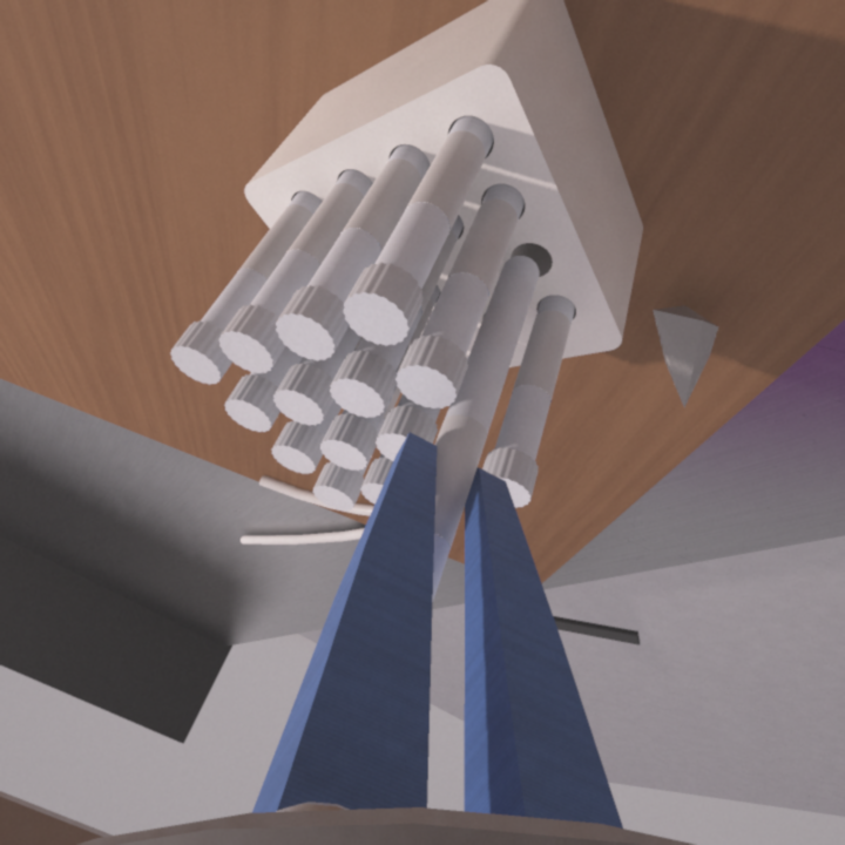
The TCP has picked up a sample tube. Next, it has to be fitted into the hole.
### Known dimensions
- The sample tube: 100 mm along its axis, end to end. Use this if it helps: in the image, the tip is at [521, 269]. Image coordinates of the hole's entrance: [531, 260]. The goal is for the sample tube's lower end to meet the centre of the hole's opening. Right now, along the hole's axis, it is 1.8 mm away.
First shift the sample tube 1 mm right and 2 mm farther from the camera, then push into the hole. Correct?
Not yet. That move goes the wrong way. Shift the sample tube 1 mm right and 2 mm closer to the camera. Then guide it straight in.
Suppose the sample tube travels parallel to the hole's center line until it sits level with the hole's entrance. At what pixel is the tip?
[523, 264]
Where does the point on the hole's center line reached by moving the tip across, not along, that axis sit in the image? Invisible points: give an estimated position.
[529, 265]
